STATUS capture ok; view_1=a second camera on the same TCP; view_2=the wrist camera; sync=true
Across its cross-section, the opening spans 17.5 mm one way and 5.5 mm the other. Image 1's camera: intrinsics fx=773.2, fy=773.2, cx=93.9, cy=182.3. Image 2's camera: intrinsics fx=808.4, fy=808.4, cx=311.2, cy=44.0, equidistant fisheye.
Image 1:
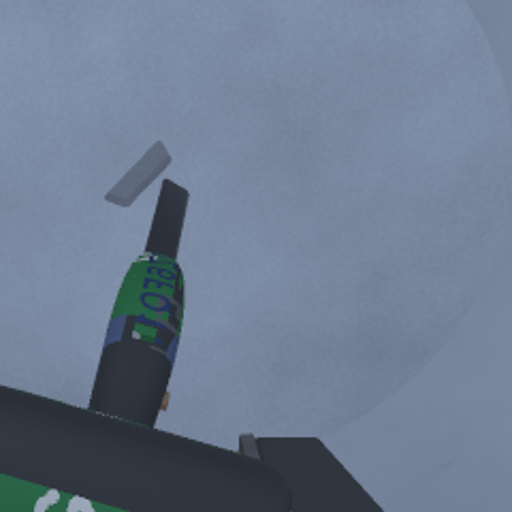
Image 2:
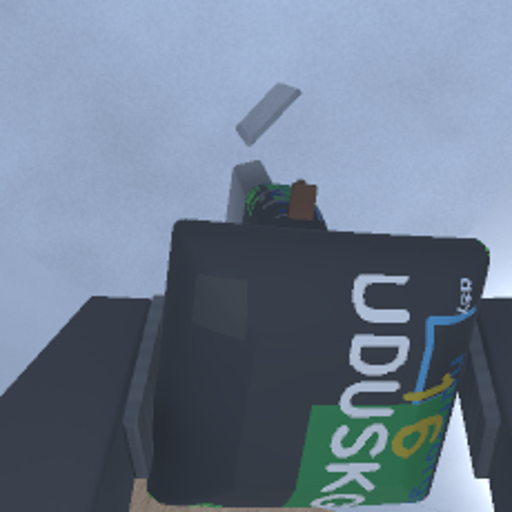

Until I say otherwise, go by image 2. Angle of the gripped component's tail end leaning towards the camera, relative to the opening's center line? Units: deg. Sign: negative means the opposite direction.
14.8
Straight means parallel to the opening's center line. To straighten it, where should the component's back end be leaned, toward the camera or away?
It should be leaned away from the camera.
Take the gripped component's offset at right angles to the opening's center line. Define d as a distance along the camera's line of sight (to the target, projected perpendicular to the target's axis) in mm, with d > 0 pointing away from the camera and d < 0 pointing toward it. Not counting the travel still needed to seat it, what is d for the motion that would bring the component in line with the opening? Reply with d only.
-4.1
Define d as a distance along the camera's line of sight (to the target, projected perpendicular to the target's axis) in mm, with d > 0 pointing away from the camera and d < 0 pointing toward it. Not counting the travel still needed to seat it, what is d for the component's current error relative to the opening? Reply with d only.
4.1
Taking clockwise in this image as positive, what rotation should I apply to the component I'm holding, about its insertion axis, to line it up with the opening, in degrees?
+30.4°
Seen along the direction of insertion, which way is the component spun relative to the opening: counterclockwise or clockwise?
It's spun counterclockwise.
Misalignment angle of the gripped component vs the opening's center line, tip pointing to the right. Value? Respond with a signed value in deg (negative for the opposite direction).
-10.5
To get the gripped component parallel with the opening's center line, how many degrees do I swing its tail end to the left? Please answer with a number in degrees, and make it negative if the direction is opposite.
10.5
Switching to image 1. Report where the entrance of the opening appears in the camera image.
[139, 177]
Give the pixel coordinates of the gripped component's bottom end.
[167, 218]
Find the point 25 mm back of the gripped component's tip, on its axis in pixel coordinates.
[144, 318]
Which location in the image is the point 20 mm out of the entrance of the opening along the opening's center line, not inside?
[145, 216]
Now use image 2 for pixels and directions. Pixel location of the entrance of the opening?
[265, 112]
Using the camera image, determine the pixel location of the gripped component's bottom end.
[241, 202]
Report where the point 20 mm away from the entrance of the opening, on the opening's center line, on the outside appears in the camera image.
[260, 160]
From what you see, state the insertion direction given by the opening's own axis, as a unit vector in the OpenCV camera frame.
[0.00, -0.37, 0.93]
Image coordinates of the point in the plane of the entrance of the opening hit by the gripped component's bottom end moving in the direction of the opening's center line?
[251, 128]
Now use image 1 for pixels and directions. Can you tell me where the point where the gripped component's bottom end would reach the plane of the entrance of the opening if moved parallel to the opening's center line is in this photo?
[155, 160]
